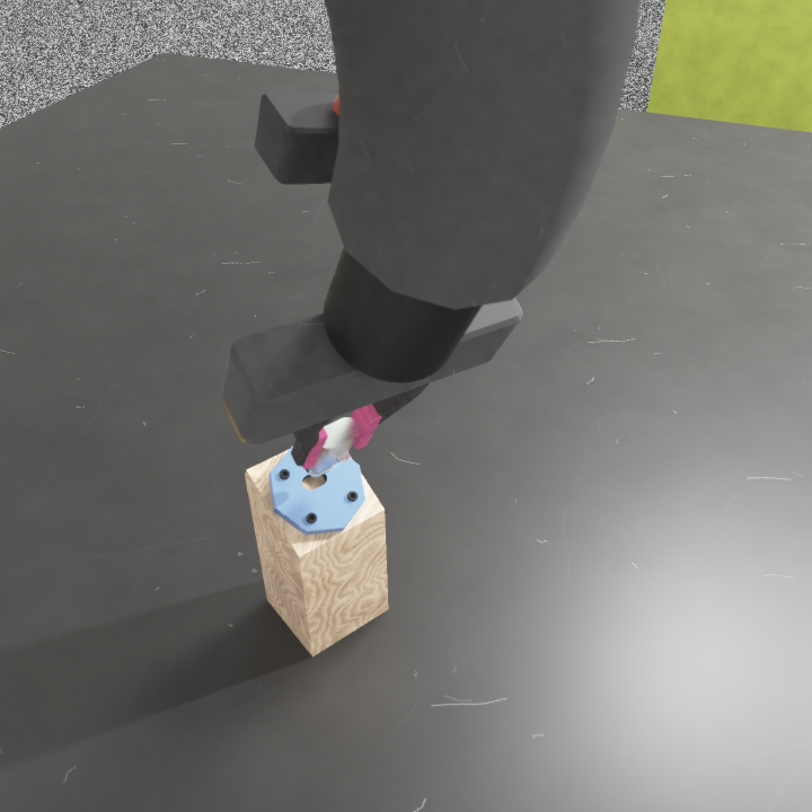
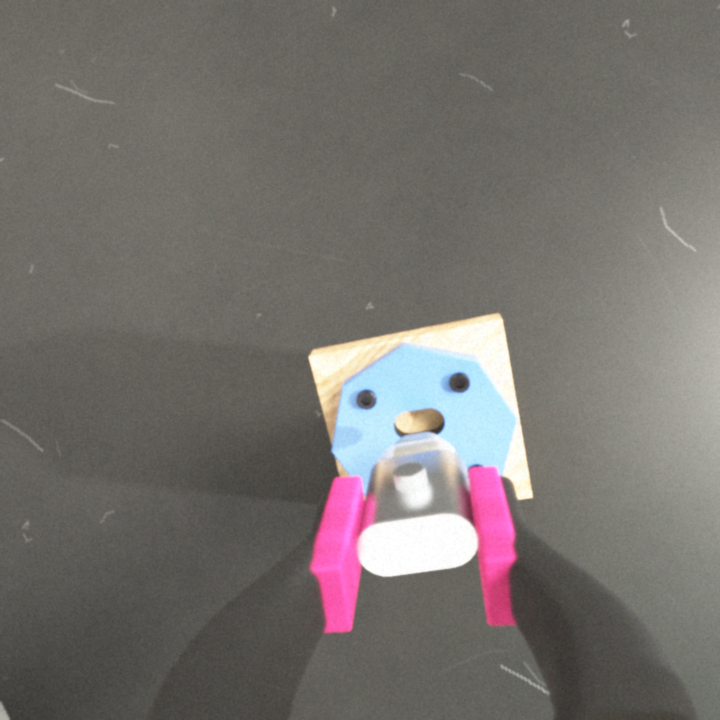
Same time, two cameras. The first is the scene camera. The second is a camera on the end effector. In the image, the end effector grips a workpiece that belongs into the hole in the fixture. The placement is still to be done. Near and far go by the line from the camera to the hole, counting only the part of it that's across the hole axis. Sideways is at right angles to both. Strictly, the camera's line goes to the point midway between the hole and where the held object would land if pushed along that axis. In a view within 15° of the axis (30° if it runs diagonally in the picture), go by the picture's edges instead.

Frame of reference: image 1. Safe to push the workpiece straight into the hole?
Yes. It's lined up and straight, so guide it straight in.
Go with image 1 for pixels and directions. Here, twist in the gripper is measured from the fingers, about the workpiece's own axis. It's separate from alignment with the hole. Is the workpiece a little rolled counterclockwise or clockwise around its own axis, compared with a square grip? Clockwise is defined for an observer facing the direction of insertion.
Counterclockwise
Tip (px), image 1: [318, 471]
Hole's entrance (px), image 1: [314, 480]
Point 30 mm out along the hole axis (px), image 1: [325, 457]
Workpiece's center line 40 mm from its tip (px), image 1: [334, 439]
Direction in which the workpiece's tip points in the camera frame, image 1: [-0.28, 0.45, 0.85]
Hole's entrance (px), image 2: [419, 424]
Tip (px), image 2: [418, 442]
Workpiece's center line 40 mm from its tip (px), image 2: [416, 524]
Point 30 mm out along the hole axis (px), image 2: [418, 472]
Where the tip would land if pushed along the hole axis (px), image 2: [418, 424]
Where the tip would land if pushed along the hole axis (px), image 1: [314, 480]
